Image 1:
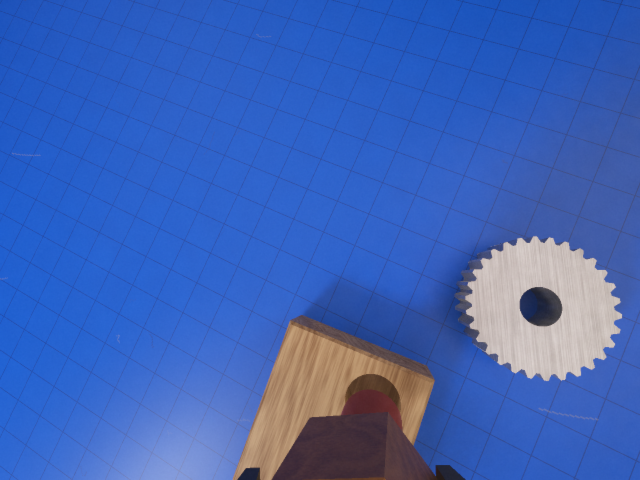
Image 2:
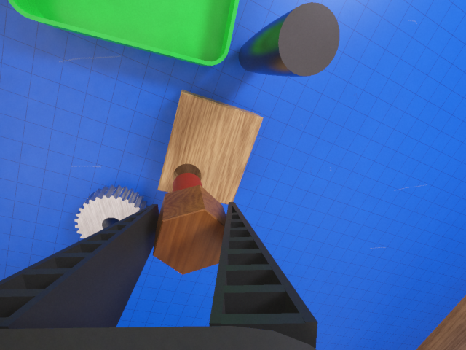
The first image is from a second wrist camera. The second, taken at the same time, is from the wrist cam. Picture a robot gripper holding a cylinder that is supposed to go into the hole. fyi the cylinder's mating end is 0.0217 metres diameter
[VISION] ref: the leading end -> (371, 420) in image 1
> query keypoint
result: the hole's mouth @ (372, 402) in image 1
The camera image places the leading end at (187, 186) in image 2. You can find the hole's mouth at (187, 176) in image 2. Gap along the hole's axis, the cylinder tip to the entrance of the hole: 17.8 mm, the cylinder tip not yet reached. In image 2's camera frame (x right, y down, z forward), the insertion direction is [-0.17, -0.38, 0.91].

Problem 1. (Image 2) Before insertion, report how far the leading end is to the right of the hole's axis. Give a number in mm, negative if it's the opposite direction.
0.1
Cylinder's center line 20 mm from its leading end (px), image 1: (366, 448)
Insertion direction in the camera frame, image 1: [0.17, 0.13, 0.98]
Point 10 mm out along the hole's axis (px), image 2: (187, 181)
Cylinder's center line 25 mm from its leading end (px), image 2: (188, 201)
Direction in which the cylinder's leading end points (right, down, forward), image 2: [-0.22, -0.37, 0.90]
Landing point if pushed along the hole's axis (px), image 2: (187, 176)
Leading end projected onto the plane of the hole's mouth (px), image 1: (372, 402)
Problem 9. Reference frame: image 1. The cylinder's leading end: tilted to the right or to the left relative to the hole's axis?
Right
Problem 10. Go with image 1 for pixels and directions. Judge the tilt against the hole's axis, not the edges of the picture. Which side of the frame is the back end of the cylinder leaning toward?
Left
